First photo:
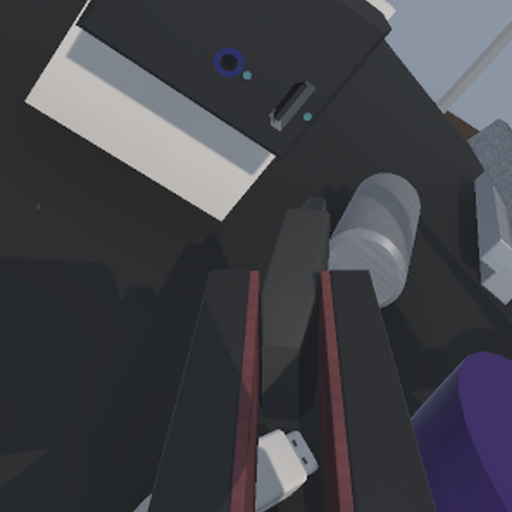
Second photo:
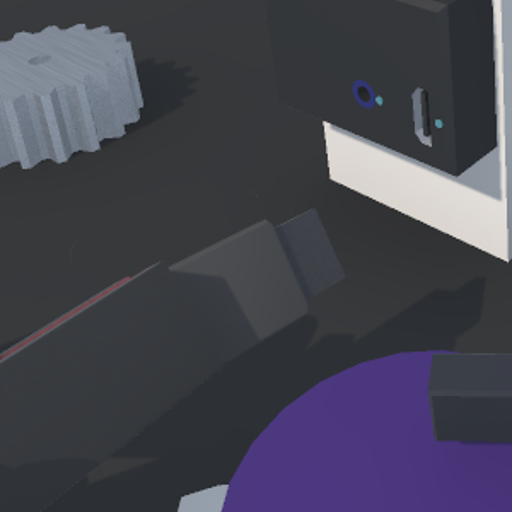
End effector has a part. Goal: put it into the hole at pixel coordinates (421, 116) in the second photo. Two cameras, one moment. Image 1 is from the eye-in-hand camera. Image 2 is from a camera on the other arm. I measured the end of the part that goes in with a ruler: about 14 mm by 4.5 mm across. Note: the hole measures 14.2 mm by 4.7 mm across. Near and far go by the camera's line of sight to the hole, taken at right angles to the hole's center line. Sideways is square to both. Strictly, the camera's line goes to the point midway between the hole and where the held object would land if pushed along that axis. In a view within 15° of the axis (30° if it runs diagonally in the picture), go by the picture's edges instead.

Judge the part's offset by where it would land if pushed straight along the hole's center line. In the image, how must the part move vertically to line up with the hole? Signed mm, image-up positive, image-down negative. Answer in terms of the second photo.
+10.3 mm
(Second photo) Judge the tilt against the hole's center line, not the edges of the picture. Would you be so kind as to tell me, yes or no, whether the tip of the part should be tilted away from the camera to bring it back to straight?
Yes
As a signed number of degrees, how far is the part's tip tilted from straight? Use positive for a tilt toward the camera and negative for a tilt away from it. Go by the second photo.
+7°
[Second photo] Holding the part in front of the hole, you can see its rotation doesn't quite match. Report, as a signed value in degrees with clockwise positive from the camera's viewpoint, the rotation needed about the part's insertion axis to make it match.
+37 degrees
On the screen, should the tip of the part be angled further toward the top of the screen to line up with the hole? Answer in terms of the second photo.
Yes
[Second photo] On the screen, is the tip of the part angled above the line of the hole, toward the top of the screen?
No
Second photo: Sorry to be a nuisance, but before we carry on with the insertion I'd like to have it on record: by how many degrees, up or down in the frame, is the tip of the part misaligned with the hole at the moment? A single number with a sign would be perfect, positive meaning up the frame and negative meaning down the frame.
-7°
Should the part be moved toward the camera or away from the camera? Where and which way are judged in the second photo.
away from the camera
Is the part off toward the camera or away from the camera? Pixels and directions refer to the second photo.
toward the camera
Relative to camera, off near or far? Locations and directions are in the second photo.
Near
